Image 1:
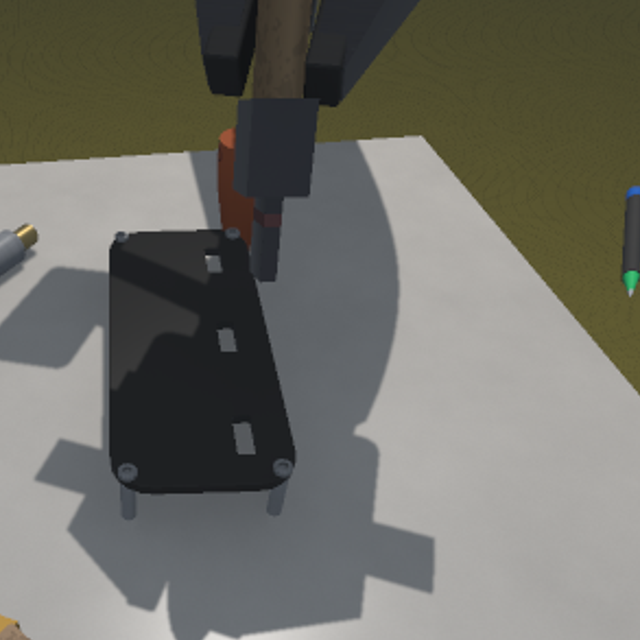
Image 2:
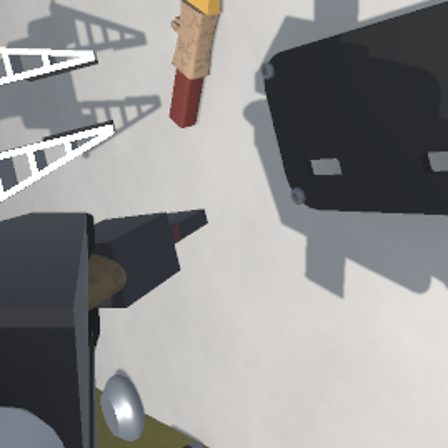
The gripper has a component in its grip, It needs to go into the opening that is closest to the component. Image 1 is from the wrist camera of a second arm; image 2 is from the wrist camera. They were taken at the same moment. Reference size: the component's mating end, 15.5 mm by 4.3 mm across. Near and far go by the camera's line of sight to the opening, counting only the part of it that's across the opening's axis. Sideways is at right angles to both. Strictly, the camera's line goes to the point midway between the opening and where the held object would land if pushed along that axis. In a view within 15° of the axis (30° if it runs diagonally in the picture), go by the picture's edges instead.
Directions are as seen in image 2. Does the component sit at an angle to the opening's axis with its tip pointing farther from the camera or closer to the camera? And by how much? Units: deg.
farther, 21 deg

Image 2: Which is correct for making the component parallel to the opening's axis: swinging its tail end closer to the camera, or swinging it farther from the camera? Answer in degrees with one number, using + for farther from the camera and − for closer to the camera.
21

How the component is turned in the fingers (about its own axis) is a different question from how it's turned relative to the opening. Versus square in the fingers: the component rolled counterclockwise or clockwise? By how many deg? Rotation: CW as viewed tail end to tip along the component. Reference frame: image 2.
counterclockwise, 21 deg

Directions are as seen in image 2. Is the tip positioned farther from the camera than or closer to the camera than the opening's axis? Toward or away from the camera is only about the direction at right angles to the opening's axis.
closer

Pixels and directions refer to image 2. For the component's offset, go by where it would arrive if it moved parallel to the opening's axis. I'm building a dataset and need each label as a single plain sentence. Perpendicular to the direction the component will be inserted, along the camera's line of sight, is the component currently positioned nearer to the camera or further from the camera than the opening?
It is positioned nearer to the camera.

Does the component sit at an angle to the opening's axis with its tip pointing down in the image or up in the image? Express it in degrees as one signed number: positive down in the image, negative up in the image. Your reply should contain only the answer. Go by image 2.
-6

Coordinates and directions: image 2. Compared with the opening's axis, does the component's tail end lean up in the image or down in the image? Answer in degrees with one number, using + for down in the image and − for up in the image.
6
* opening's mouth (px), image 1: [244, 434]
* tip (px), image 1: [262, 276]
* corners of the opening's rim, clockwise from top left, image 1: [231, 415], [250, 415], [258, 454], [237, 454]
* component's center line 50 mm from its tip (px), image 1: [279, 55]
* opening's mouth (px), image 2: [322, 168]
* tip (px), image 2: [186, 217]
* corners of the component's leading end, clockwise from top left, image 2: [165, 213], [204, 208], [208, 222], [168, 226]
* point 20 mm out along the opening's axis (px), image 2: [280, 184]
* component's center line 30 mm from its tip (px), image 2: [116, 257]
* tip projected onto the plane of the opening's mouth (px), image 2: [324, 165]
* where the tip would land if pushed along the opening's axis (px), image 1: [240, 431]

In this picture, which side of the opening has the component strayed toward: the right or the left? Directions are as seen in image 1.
It has strayed toward the left.

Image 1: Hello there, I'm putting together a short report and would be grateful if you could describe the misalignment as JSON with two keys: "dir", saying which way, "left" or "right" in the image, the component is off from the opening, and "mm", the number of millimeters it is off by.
{"dir": "left", "mm": 1.4}
